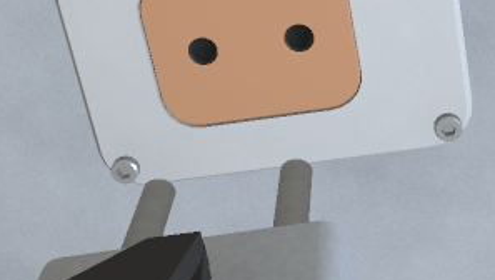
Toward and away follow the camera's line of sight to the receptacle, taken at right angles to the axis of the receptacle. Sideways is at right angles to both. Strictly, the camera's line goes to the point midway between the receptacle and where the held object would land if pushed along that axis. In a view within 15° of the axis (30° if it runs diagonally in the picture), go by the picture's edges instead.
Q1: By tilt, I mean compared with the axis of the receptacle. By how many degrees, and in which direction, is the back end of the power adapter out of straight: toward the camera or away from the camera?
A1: 6°, away from the camera
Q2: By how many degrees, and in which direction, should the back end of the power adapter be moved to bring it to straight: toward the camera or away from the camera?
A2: 6°, toward the camera
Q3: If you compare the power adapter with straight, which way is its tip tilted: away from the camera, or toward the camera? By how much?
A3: Toward the camera, 6 degrees
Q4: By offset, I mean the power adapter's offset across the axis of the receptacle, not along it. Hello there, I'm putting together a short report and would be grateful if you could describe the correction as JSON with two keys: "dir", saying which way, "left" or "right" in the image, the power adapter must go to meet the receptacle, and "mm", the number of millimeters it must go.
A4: {"dir": "left", "mm": 4}
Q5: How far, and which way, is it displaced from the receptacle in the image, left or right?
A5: 4 mm right
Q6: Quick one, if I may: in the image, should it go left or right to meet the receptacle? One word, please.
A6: left
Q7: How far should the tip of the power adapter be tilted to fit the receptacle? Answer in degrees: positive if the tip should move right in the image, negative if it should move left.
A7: +4°
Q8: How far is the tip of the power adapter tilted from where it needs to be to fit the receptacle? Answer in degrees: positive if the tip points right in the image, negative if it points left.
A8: -4°
